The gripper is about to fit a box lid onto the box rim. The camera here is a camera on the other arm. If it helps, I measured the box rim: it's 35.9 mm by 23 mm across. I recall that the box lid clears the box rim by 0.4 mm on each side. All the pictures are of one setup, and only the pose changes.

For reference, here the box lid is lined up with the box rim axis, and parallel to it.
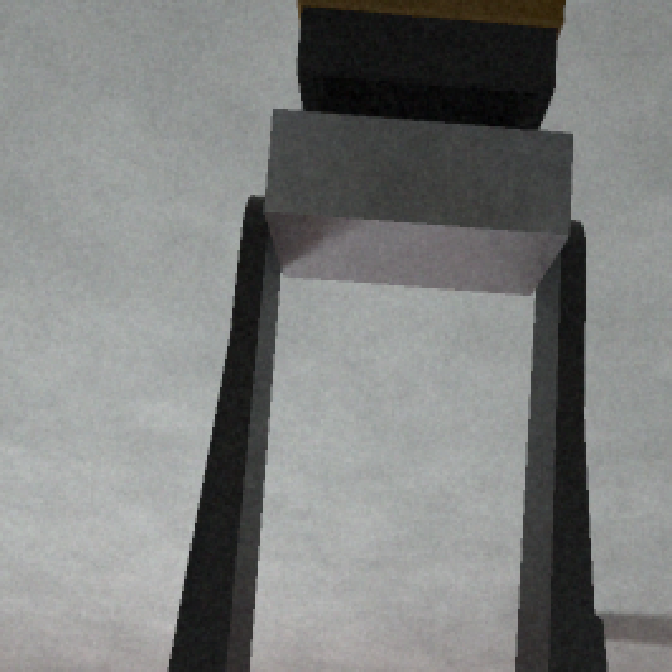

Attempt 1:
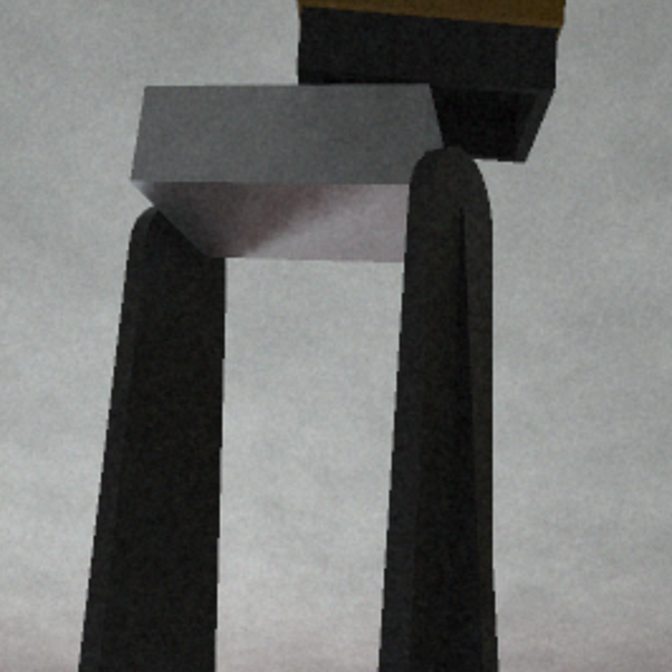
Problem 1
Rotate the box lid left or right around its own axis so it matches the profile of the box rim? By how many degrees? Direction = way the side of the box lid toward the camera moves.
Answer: right, 12°
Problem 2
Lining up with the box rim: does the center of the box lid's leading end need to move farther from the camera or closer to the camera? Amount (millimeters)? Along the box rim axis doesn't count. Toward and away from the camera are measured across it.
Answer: closer, 3 mm
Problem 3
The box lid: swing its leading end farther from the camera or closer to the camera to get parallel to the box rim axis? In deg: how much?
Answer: closer, 2°
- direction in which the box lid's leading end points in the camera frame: [0.09, -0.98, 0.17]

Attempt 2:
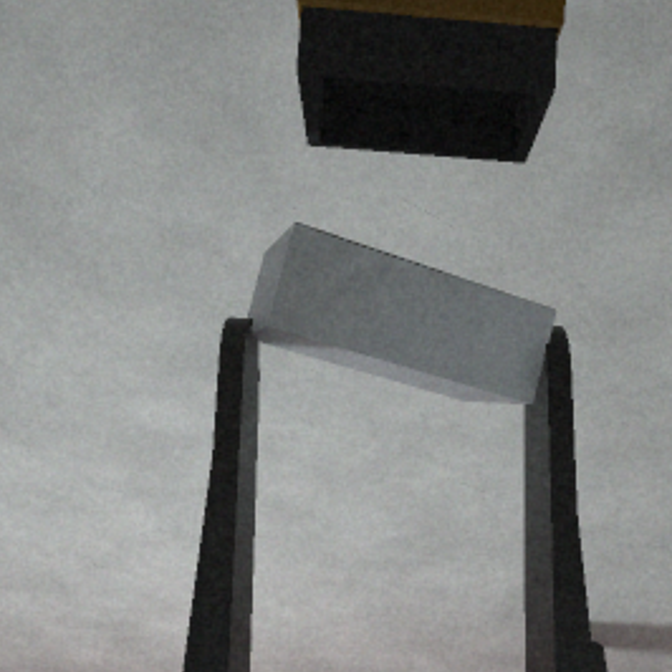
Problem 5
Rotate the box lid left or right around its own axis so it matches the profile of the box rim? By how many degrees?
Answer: left, 16°
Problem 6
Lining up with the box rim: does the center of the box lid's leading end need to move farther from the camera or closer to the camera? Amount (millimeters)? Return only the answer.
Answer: closer, 8 mm
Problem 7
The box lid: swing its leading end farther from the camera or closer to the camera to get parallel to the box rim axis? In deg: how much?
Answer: farther, 6°
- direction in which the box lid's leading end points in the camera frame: [0.25, -0.97, 0.03]

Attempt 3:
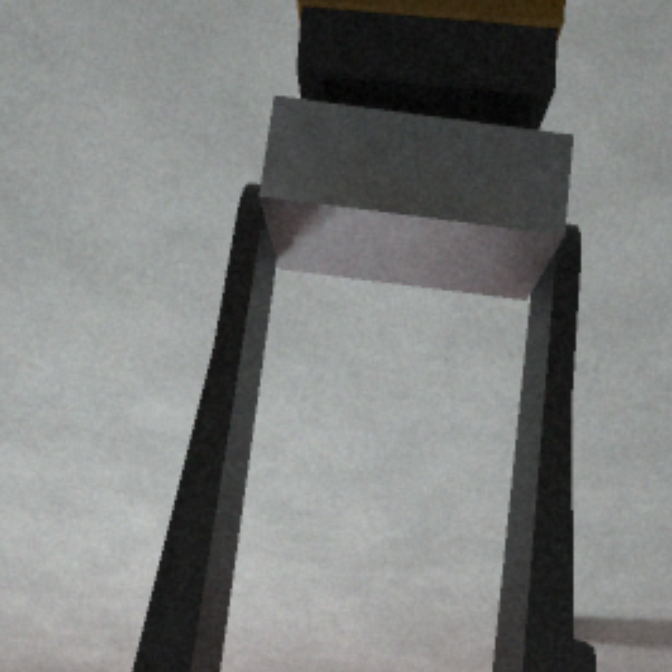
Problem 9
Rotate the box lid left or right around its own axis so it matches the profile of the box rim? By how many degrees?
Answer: 0°
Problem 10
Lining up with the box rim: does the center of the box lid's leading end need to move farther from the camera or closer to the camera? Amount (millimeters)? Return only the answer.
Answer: 0 mm
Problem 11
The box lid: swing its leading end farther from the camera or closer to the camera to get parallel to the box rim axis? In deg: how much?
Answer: closer, 2°
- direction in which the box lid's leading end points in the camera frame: [0.11, -0.98, 0.16]

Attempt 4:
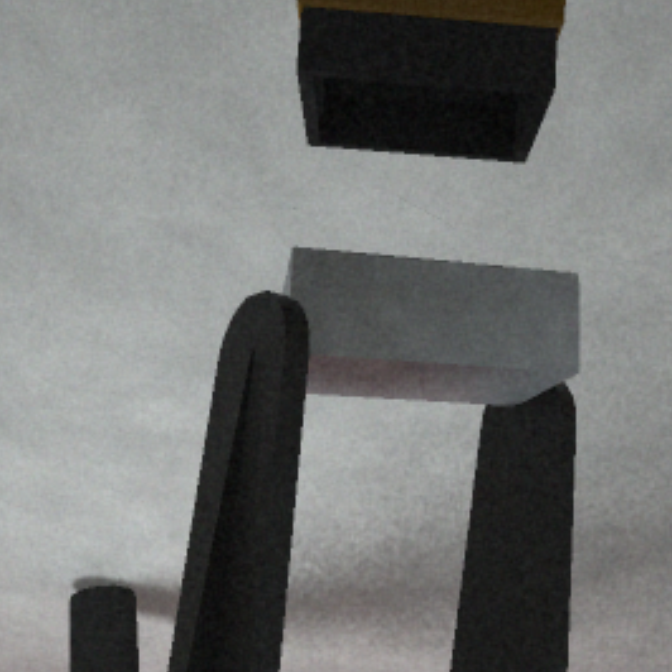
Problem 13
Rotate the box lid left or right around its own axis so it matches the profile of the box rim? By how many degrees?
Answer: left, 9°
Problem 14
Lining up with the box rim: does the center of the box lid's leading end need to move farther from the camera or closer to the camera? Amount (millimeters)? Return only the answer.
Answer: closer, 5 mm
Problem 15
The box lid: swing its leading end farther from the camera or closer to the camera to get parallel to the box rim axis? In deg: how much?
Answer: closer, 1°
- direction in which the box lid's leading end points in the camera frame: [0.02, -0.99, 0.15]

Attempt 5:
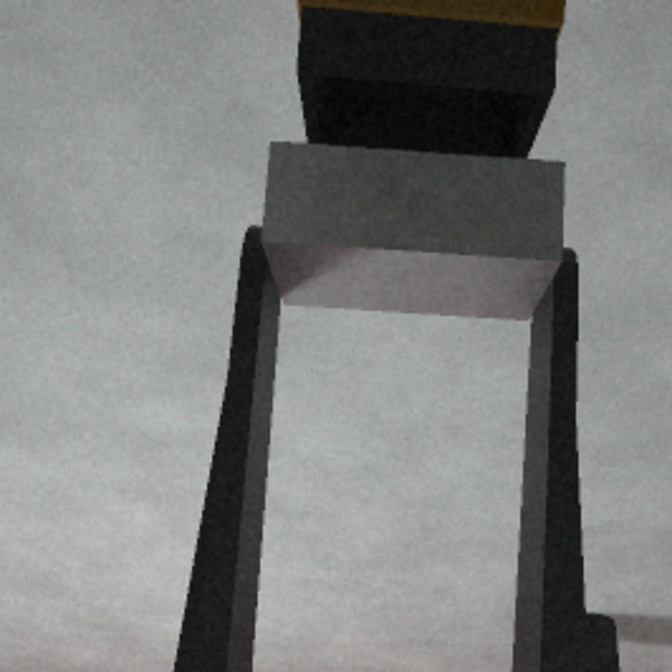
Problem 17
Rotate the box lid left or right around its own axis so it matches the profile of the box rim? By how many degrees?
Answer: right, 1°
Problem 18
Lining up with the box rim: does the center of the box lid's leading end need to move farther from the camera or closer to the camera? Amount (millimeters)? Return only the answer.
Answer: closer, 3 mm
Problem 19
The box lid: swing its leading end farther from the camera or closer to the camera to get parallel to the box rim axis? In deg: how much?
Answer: closer, 2°
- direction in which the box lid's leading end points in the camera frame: [0.06, -0.98, 0.16]
